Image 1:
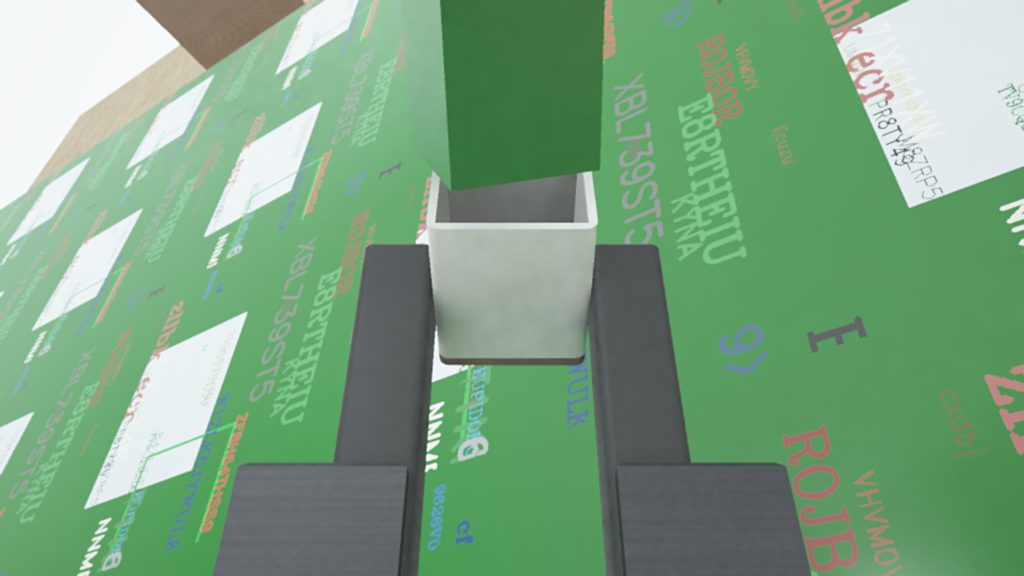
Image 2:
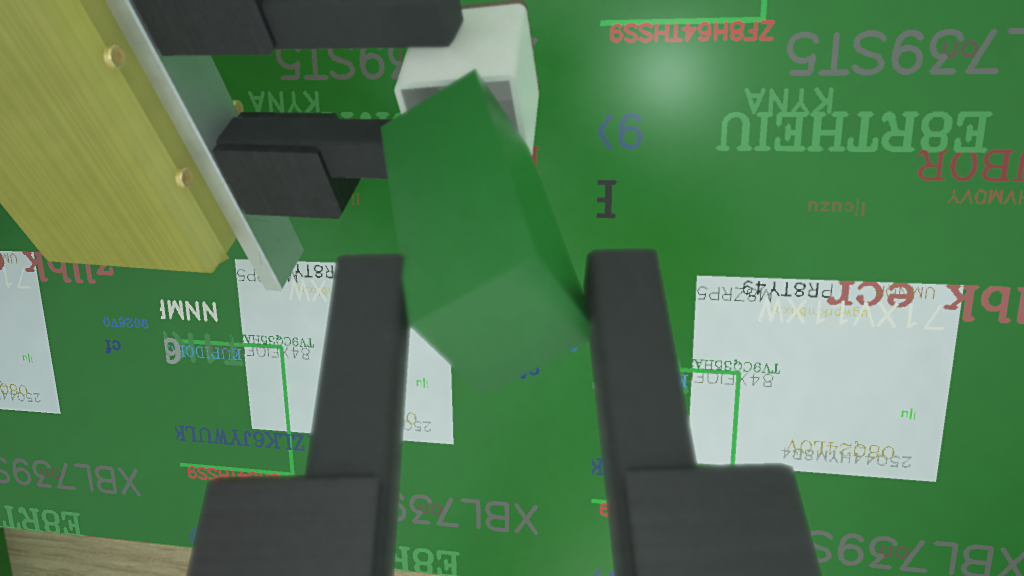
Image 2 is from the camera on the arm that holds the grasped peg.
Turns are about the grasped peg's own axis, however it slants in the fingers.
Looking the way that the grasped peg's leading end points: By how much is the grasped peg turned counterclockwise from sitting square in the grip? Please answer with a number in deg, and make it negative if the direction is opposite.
29
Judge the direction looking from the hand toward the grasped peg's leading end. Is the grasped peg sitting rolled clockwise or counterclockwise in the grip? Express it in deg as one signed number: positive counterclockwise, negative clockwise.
29
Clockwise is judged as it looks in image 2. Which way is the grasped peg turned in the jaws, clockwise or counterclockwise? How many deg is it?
Counterclockwise, 29°
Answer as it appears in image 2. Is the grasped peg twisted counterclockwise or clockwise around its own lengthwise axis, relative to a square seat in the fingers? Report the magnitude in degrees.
Counterclockwise, 29°
